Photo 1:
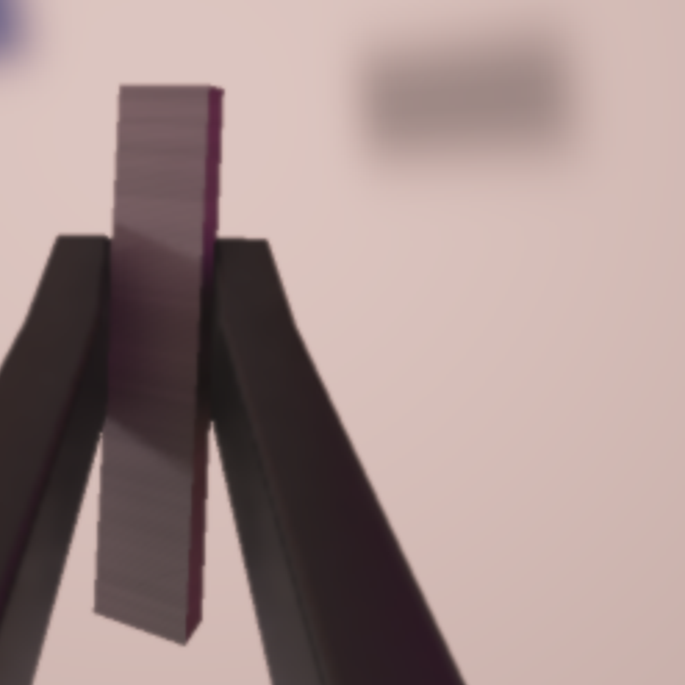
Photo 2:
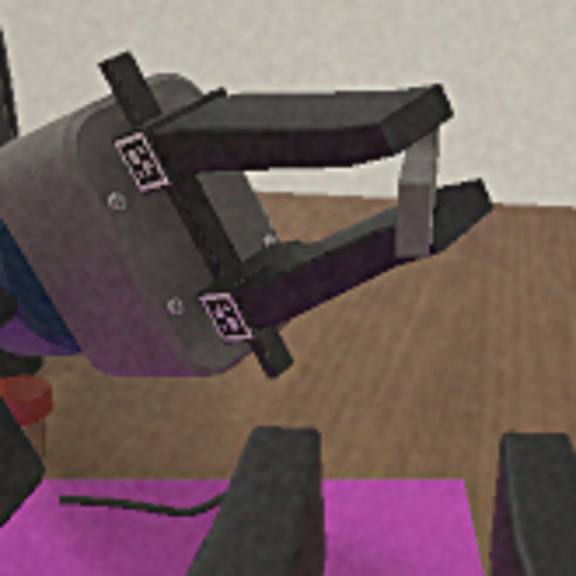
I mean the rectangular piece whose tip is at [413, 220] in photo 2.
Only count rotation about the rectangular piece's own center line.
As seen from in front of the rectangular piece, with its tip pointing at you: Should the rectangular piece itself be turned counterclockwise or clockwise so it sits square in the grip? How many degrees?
25° counterclockwise

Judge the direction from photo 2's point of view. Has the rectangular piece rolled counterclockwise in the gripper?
no
